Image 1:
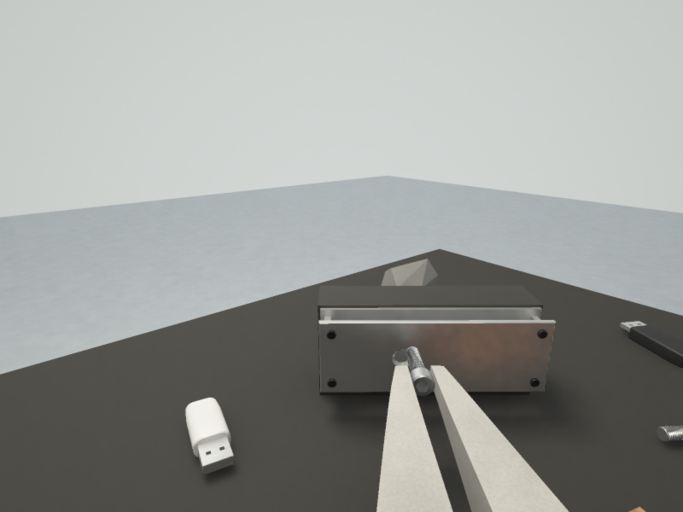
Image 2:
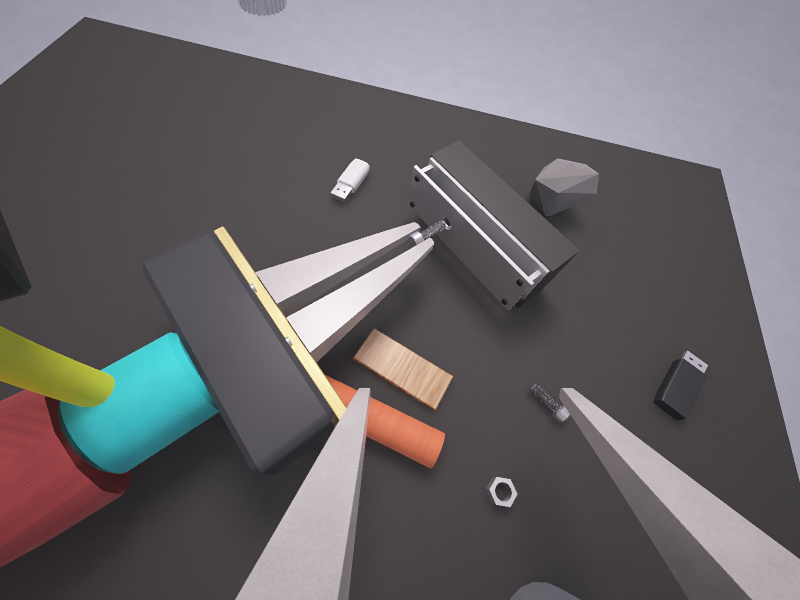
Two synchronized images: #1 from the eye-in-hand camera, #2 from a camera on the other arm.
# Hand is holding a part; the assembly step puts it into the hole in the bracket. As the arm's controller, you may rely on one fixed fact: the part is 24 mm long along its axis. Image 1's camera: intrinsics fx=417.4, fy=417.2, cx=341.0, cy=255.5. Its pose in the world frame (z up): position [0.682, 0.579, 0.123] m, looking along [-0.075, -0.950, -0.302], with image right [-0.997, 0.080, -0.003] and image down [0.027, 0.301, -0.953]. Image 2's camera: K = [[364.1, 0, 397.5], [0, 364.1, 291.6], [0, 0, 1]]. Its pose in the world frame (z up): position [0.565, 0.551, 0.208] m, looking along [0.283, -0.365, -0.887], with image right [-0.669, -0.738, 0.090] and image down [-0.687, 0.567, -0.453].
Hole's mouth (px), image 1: (402, 358)
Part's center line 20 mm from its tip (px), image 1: (420, 379)
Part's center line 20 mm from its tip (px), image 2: (418, 239)
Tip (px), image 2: (442, 224)
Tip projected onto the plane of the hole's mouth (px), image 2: (451, 219)
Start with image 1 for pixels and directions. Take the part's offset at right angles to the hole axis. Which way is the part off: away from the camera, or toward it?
toward
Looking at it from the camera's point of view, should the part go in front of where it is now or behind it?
behind
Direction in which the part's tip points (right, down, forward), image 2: [0.79, -0.51, 0.34]
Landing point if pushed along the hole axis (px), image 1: (409, 344)
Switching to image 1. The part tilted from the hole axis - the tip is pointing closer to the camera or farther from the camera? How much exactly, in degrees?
0 degrees
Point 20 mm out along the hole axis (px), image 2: (422, 237)
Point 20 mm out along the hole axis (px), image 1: (409, 384)
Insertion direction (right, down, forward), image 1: [0.00, -0.30, 0.95]
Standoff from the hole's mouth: 7.0 mm
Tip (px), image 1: (412, 352)
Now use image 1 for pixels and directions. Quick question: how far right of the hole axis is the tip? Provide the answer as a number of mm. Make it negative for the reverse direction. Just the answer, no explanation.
4.8
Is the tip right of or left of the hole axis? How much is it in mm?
Right, 4.8 mm
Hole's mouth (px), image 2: (445, 223)
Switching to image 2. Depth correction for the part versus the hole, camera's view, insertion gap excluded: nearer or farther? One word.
farther
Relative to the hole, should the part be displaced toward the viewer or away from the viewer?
Away from the viewer
